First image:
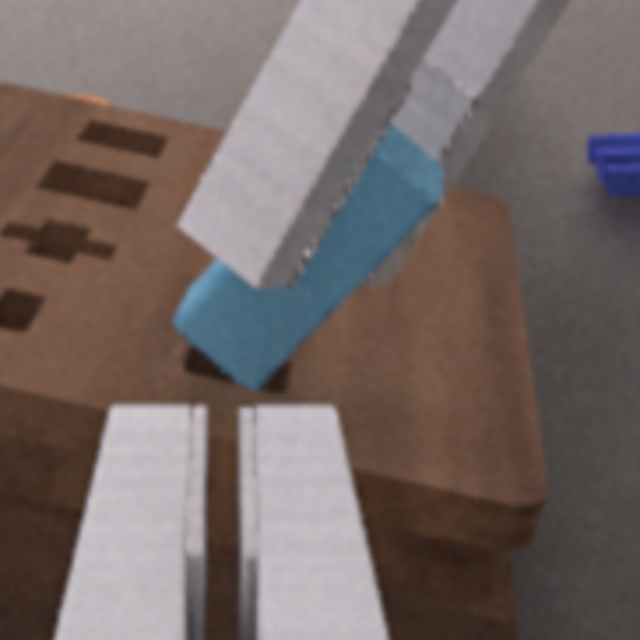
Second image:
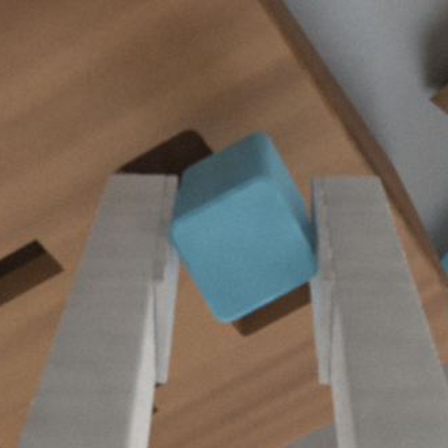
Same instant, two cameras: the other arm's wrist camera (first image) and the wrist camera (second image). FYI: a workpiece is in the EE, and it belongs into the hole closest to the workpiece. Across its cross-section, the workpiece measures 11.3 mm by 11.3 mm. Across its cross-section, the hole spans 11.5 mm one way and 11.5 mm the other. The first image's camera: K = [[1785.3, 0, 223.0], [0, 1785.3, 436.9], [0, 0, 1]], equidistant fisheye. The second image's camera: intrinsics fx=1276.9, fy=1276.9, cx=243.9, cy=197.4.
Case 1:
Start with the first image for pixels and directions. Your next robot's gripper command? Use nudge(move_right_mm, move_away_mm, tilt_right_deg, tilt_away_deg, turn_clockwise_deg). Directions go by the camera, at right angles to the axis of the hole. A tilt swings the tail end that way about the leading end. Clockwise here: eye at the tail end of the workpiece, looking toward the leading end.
nudge(2.4, 7.0, -28, 5, -2)
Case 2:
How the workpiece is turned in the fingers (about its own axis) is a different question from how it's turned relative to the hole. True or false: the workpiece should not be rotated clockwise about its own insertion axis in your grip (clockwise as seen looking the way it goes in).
False
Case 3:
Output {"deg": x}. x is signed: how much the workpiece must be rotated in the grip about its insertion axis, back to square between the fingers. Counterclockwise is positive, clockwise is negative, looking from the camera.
{"deg": -29}
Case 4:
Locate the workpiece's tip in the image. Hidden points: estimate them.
(220, 341)
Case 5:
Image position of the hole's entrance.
(239, 361)
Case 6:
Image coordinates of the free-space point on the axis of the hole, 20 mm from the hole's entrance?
(278, 190)
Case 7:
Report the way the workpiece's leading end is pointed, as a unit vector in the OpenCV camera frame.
[-0.63, 0.64, 0.44]
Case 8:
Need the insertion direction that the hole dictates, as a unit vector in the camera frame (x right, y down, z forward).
[-0.20, 0.88, 0.42]
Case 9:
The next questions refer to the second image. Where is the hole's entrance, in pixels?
(176, 183)
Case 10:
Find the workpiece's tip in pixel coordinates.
(244, 191)
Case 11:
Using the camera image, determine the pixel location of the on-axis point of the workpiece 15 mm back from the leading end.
(243, 219)
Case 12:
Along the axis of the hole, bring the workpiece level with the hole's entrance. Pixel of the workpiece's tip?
(236, 167)
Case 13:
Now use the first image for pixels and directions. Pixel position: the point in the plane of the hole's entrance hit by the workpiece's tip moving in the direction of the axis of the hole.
(211, 381)
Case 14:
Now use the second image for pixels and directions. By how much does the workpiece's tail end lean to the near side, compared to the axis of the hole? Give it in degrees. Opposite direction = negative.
28
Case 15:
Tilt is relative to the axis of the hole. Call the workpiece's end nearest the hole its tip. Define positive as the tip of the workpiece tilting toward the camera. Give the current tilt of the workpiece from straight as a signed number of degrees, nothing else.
-28
